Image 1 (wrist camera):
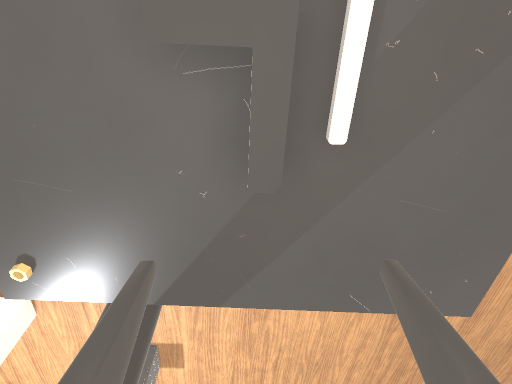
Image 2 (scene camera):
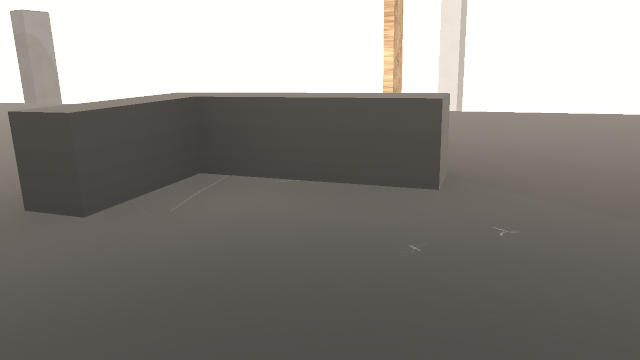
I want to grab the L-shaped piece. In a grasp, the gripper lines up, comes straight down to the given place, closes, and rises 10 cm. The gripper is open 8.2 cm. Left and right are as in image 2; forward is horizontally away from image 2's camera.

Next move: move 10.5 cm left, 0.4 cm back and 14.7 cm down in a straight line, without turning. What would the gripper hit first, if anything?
The L-shaped piece
